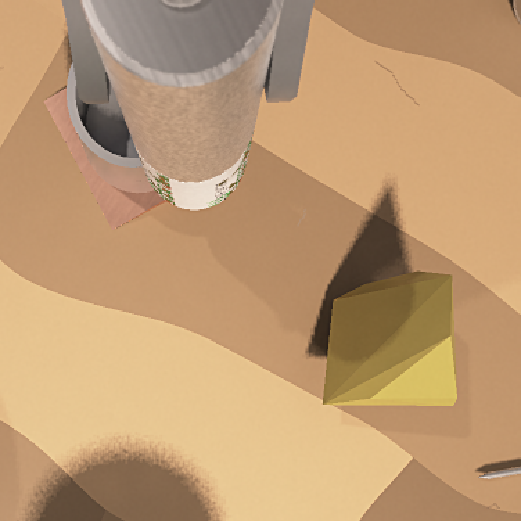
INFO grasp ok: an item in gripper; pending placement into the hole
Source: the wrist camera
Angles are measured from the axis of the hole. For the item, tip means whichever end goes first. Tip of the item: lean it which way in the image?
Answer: Left
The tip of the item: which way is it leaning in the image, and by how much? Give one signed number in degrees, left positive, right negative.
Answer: -3°
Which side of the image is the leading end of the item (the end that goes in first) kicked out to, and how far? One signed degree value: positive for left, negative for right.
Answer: -3°
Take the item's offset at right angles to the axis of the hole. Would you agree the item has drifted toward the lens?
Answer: Yes
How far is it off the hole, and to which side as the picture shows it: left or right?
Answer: 12 mm to the right
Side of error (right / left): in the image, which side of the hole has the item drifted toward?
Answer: Right
